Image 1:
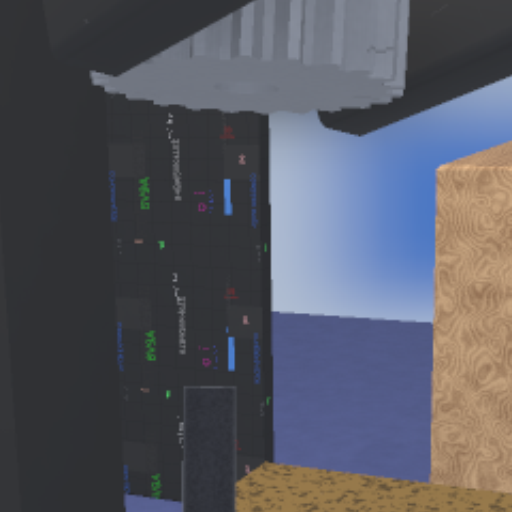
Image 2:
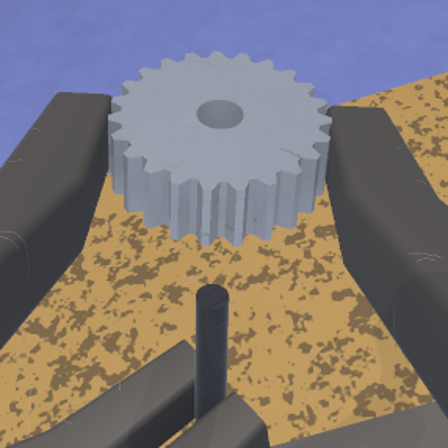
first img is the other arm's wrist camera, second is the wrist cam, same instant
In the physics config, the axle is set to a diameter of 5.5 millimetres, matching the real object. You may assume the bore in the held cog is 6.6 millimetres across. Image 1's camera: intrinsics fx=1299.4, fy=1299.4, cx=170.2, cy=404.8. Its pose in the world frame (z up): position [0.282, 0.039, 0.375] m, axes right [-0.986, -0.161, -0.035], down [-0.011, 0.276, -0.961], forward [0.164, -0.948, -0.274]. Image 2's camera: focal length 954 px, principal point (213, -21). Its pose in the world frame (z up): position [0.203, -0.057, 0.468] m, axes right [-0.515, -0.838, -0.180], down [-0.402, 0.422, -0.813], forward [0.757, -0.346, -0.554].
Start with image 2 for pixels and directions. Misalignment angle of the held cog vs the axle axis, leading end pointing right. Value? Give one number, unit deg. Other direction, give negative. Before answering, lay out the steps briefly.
Leading end at (217, 167)
10 mm back along its center line: (220, 112)
If it were straight, that would be at (218, 110)
The difference has a component of 1.6 px right
At about 7.18 px/mm, that's 1.6 / 7.18 = 0.2 mm
Its back end leans asin(0.2 / 10) = 1° that way, so its leading end points left
=> -1
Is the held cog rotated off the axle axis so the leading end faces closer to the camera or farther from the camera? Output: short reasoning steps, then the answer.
If it were straight, the held cog would be seen about 51° from end-on
It's seen about 49° from end-on
Its back end leans 51 - 49 = 2° closer to the camera, so its leading end points farther from the camera
=> farther
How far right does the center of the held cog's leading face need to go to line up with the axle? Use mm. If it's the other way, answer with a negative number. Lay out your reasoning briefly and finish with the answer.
Leading end at (217, 167), axle at (212, 296)
Gap along the axis ≈ 30.0 mm
Pushed straight on, it lands at (214, 316)
Its miss has a component of 2.9 px right
Scale that way ≈ 6.21 px/mm
Offset = 2.9 / 6.21 = 0.5 mm
=> -0.5
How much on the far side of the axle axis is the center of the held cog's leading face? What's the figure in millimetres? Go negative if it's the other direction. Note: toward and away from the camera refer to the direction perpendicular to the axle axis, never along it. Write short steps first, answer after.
Image 2: leading end at (217, 167), axle at (212, 296)
Image 1: leading end at (246, 88), axle at (209, 386)
Let g be the gap along the axis, d the offset away from image 2's camera, and s the offset to the right in image 2
s ≈ 0.5 mm
In image 2 it looks 17.7 mm out along the axis: 0.7 g + 0.72 d = 17.7
In image 1 it looks 29.8 mm out along the axis: 1.0 g + 0.03 d + 0.03 s = 29.8
Solving: g = 29.9 mm, d = -4.5 mm
=> -4.5
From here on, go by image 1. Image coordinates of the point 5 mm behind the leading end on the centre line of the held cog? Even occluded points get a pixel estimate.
(249, 37)
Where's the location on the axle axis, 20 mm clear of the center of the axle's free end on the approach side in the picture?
(210, 191)
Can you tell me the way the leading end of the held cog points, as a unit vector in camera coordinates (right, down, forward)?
[-0.05, 1.00, 0.06]
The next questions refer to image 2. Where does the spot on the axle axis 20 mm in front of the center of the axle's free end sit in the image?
(213, 200)
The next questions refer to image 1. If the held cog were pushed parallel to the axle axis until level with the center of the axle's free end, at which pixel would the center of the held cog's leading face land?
(245, 387)
